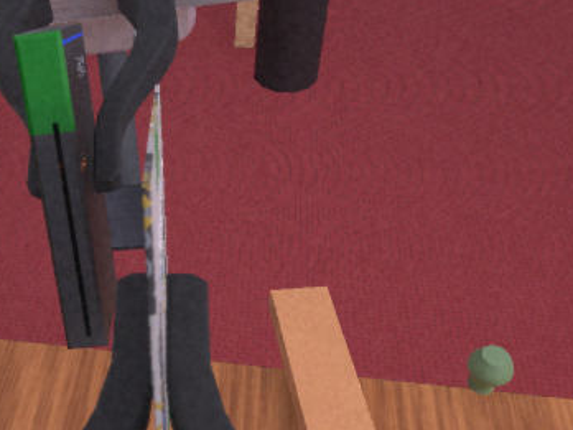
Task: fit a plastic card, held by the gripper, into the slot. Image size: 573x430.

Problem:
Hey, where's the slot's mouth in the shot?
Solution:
(73, 236)

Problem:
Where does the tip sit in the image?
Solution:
(162, 204)

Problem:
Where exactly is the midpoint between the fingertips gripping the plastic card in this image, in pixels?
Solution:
(162, 281)

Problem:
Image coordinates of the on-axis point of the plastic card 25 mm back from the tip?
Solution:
(161, 239)

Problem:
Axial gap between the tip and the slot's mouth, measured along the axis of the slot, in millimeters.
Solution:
1 mm

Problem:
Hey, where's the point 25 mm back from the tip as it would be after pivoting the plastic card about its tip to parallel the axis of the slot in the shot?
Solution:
(161, 239)

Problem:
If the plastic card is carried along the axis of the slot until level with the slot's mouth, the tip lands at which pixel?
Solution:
(162, 202)

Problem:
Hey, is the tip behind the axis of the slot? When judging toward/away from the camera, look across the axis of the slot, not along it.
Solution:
no

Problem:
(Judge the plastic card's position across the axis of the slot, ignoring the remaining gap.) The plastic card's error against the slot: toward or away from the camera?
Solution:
Toward

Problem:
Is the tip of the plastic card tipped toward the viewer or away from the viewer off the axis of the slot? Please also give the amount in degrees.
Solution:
0°

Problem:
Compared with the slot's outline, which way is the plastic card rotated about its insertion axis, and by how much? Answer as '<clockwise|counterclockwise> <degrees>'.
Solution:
clockwise 3

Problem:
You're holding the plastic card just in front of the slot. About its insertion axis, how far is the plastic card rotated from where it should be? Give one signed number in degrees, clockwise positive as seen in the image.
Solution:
+3°

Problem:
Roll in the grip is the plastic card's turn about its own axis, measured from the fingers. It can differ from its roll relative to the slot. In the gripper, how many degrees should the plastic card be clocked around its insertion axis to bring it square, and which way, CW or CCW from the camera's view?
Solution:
3° CW
